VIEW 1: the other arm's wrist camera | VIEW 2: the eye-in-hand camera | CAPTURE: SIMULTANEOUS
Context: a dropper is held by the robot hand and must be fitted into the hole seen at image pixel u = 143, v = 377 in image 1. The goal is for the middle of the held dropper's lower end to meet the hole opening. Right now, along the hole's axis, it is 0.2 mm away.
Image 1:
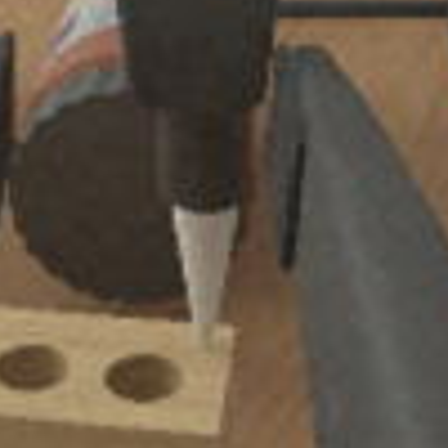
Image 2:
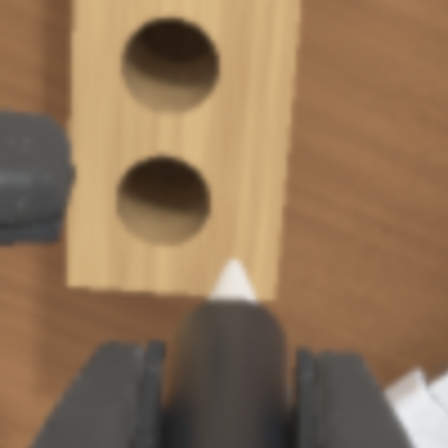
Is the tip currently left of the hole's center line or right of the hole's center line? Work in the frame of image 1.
Right
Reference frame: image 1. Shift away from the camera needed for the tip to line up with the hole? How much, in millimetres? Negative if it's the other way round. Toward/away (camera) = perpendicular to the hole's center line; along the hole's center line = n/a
-7.3
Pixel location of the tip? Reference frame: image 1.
(204, 344)
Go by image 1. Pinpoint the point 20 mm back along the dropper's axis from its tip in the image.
(205, 215)
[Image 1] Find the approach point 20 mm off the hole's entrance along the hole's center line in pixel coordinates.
(143, 247)
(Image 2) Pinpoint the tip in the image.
(233, 267)
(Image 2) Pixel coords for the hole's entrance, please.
(163, 201)
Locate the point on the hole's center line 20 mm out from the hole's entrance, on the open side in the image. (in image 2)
(152, 266)
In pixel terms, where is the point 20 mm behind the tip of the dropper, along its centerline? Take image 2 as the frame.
(230, 336)
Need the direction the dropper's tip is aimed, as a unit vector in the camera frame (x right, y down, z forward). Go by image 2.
[0.02, -0.42, 0.91]
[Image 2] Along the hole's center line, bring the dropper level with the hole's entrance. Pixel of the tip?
(233, 267)
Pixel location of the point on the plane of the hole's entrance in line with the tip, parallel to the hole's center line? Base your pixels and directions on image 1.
(204, 345)
